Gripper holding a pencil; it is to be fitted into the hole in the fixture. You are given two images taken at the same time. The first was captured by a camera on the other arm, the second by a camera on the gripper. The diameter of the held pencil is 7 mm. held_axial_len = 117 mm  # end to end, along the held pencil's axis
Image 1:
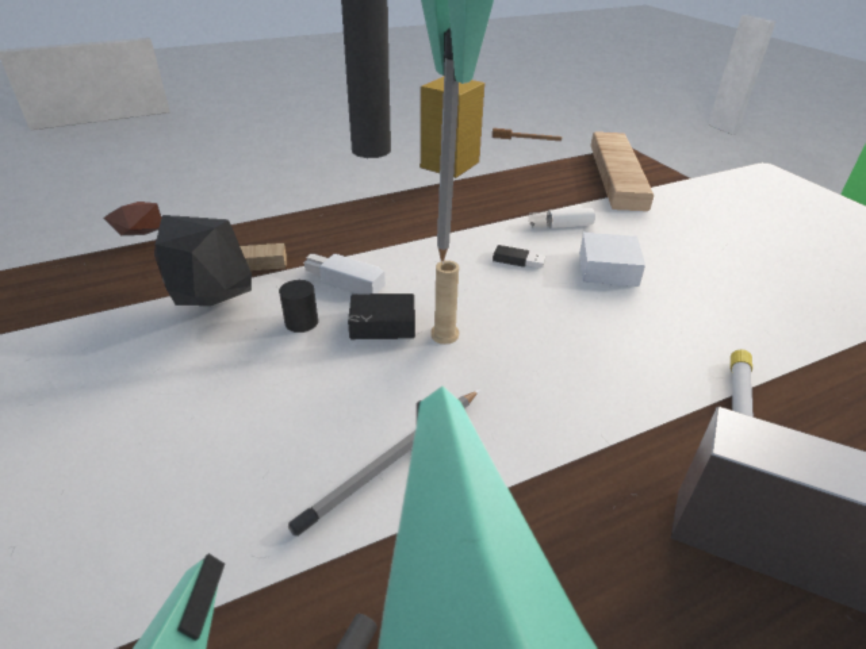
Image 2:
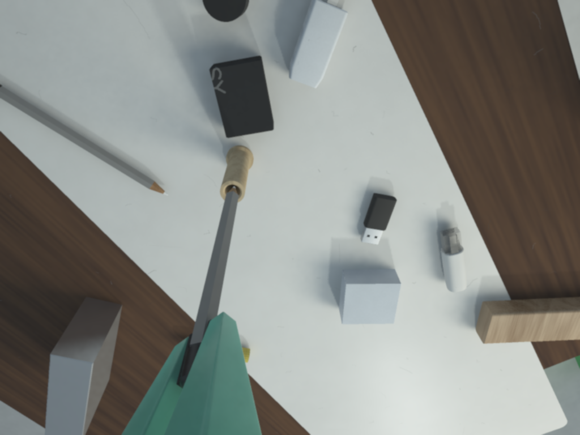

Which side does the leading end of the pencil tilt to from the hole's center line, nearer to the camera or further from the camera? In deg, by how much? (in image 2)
Nearer, 1°

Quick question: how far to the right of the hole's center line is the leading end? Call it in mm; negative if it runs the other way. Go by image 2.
0

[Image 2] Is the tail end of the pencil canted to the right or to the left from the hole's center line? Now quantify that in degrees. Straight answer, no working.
0°

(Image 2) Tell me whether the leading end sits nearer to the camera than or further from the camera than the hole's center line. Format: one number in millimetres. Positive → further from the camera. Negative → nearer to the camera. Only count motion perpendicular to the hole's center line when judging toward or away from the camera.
-3

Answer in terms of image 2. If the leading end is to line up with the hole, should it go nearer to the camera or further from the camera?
Further
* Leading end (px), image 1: (442, 264)
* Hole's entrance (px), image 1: (447, 266)
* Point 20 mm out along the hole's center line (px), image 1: (448, 234)
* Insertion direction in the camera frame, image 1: [-0.02, 0.78, 0.62]
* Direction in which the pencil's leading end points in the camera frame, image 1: [-0.03, 0.78, 0.62]
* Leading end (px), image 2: (234, 186)
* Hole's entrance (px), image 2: (232, 192)
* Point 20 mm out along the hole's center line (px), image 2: (228, 210)
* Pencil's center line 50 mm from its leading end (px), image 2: (222, 241)
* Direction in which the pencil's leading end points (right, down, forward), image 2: [-0.02, -0.50, 0.86]
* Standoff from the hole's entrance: 0 mm
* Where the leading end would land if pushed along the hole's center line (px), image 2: (234, 186)
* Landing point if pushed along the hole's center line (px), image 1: (442, 264)
